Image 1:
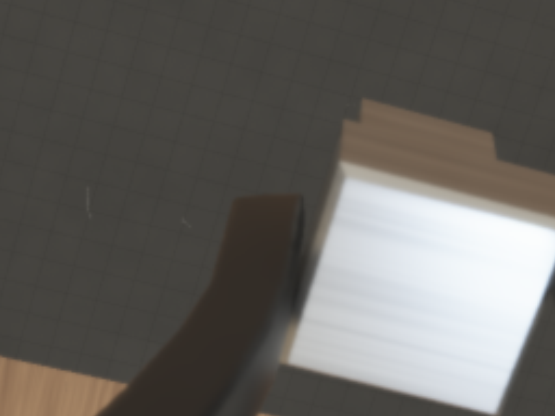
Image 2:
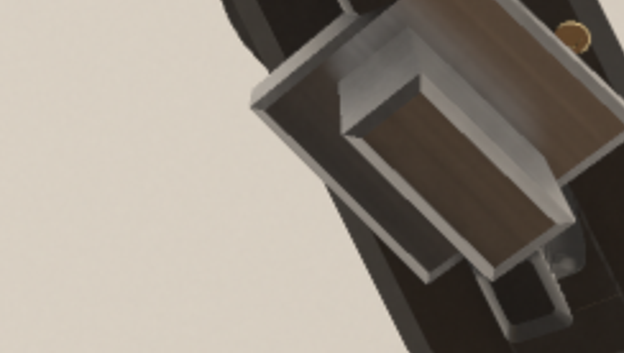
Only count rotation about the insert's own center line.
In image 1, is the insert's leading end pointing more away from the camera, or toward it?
Away

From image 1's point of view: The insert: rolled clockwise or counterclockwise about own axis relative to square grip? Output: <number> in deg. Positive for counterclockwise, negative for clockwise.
-18
